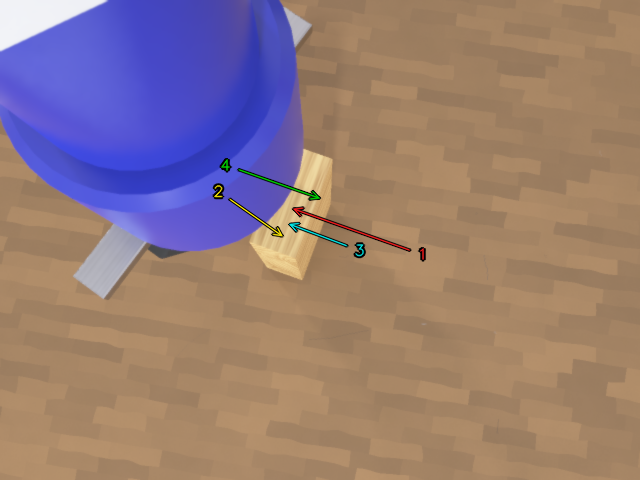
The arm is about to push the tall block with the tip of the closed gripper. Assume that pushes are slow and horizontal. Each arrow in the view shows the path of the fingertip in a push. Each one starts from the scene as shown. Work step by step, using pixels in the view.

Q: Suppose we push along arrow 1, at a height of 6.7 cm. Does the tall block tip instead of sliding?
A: Center of mass: (295, 220)
Path: (409, 250) to (294, 209)
The push is 6.7 cm up, and the edge of the base is 1.0 cm past the center of mass.
Tipping takes table friction over about 0.1, and most tables have more.
Answer: Yes.

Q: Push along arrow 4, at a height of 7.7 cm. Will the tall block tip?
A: Center of mass: (295, 220)
Path: (238, 169) to (318, 197)
The push is 7.7 cm up, and the edge of the base is 1.1 cm past the center of mass.
Tipping takes table friction over about 0.1, and most tables have more.
Answer: Yes.
